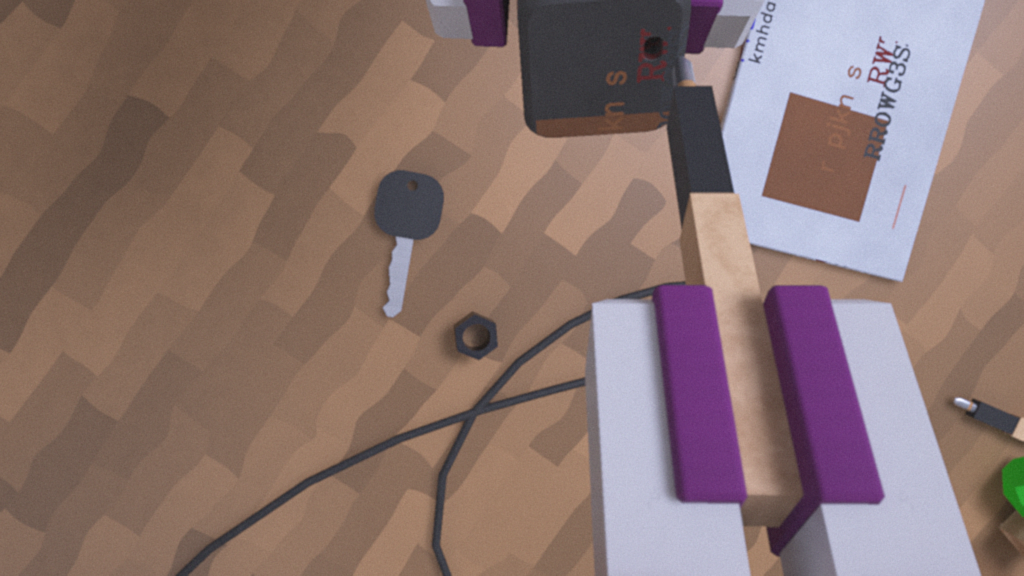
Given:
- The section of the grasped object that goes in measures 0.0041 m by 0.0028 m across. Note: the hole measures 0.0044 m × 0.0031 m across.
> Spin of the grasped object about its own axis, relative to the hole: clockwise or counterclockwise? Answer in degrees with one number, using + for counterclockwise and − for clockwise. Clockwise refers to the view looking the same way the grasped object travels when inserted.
-2.7
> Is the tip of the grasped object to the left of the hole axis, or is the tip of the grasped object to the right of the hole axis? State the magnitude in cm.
0.4 cm right
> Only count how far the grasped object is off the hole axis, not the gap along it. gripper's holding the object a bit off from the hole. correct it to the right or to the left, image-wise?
to the left
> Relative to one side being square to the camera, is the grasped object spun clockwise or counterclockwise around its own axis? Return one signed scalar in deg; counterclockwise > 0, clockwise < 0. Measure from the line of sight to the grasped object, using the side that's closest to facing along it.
-16.8
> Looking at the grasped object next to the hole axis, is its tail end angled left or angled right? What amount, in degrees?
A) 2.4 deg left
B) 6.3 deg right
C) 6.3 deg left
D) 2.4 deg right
A
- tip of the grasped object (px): [680, 61]
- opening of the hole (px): [653, 48]
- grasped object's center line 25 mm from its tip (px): [700, 176]
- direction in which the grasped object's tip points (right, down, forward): [0.01, -0.81, 0.59]
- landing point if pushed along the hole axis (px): [676, 45]
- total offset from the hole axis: 0.4 cm
